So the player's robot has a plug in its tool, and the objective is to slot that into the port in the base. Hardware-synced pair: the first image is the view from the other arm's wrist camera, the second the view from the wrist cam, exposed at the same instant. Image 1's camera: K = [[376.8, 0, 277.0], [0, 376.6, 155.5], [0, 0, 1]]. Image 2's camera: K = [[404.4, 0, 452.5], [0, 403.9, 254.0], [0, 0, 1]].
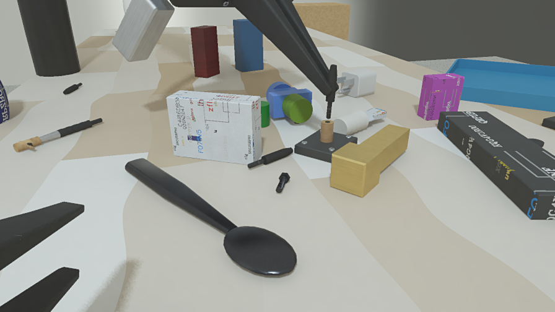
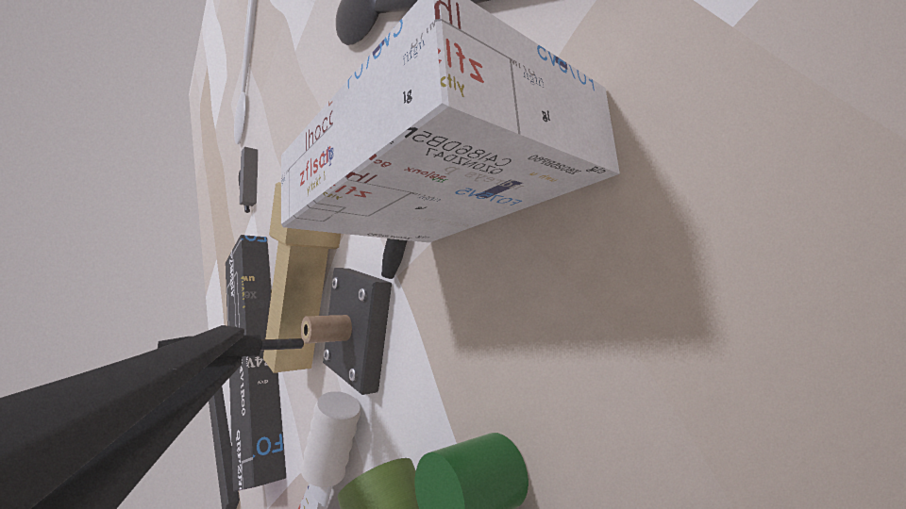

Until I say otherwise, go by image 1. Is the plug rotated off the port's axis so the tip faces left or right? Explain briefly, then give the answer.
Tip at [328, 118]
30 mm back along its center line: [332, 79]
If it were straight, that would be at [330, 79]
The difference has a component of 1.8 px right
At about 1.4 px/mm, that's 1.8 / 1.4 = 1.3 mm
Its tail end leans asin(1.3 / 30) = 2° that way, so its tip points left
Answer: Left
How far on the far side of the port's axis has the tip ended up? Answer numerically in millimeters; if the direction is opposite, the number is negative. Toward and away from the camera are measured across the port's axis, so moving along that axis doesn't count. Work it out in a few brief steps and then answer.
Image 1: tip at [328, 118], port at [327, 121]
Image 2: tip at [302, 343], port at [305, 329]
Let g be the gap along the axis, d the offset away from image 1's camera, and s the offset to the right in image 1
s ≈ 0.5 mm
In image 1 it looks 2.7 mm out along the axis: 0.94 g + 0.34 d = 2.7
In image 2 it looks 4.5 mm across the axis (down is positive): 0.98 d + 0.18 s = 4.5
Solving: g = 1.2 mm, d = 4.5 mm
Answer: +4.5
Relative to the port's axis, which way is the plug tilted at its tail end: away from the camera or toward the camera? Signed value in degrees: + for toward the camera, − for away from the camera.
+3
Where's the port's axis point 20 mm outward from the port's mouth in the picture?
[328, 95]
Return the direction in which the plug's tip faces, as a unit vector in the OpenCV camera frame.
[-0.03, 0.88, 0.47]
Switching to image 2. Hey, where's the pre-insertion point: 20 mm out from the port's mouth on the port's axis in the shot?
[243, 333]
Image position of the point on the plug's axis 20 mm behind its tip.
[238, 345]
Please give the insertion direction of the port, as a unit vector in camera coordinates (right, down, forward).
[0.76, 0.07, 0.65]
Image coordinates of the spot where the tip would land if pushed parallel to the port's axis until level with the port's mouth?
[306, 343]
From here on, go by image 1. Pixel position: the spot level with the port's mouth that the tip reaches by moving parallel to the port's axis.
[328, 119]
